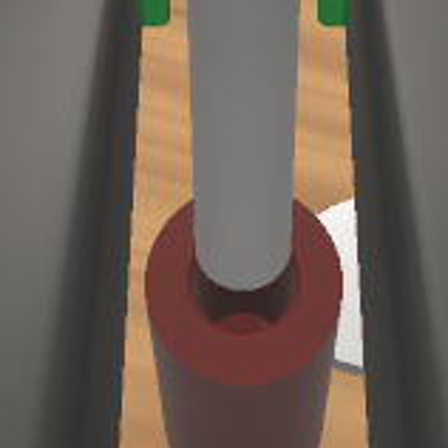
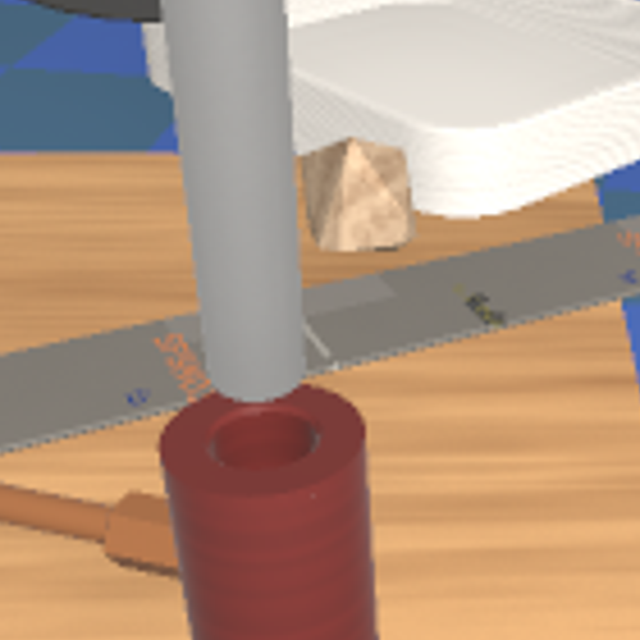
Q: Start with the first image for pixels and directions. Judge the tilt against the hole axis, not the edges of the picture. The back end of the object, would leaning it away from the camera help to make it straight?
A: No

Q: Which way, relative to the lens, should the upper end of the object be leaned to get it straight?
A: Toward the lens

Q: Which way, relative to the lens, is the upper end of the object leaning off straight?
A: Away from the lens
